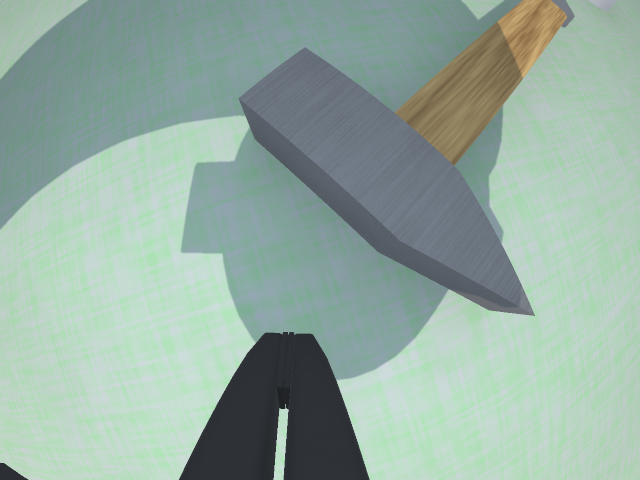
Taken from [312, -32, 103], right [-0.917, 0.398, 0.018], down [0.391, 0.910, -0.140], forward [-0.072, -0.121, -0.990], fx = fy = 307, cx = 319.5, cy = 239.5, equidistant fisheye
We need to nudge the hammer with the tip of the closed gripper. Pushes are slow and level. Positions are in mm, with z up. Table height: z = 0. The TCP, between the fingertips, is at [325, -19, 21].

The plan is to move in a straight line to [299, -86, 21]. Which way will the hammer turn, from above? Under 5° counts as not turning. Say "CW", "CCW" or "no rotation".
CW
